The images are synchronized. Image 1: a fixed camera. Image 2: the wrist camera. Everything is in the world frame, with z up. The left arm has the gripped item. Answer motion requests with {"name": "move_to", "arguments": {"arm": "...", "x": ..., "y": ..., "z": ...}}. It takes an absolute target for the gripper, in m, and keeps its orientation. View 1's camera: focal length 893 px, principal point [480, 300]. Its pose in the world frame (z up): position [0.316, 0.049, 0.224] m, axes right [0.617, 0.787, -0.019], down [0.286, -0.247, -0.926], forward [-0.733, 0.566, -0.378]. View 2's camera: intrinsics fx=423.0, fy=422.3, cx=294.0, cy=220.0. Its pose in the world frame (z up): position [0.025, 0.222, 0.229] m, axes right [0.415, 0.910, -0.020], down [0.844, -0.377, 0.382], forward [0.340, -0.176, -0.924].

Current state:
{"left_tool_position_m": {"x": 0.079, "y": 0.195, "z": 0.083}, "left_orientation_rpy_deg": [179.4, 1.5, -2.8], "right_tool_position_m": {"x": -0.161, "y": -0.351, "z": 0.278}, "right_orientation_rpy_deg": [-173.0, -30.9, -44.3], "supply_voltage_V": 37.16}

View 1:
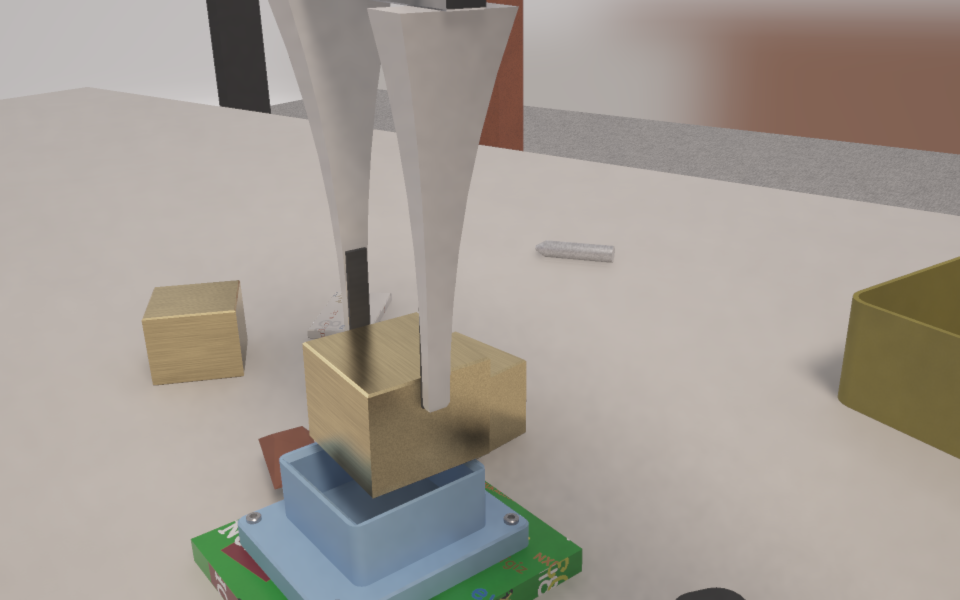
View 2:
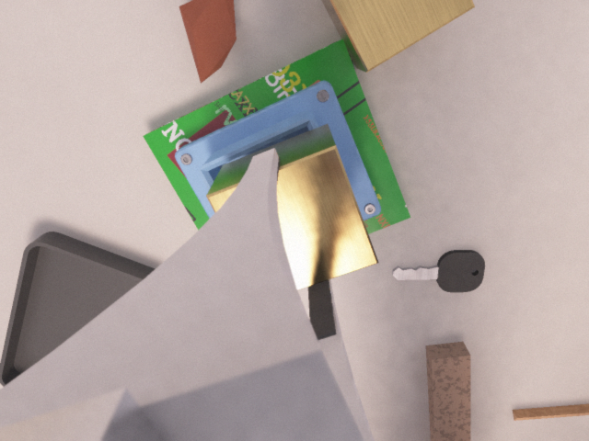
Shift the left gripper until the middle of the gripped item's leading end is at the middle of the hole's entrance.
{"name": "move_to", "arguments": {"arm": "left", "x": 0.079, "y": 0.187, "z": 0.079}}
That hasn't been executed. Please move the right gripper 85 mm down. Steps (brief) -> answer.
Now at {"x": -0.161, "y": -0.351, "z": 0.278}
Move by {"x": 0.000, "y": 0.000, "z": -0.085}
x: -0.161 + 0.000 = -0.161
y: -0.351 + 0.000 = -0.351
z: 0.278 - 0.085 = 0.193
Answer: {"name": "move_to", "arguments": {"arm": "right", "x": -0.161, "y": -0.351, "z": 0.193}}
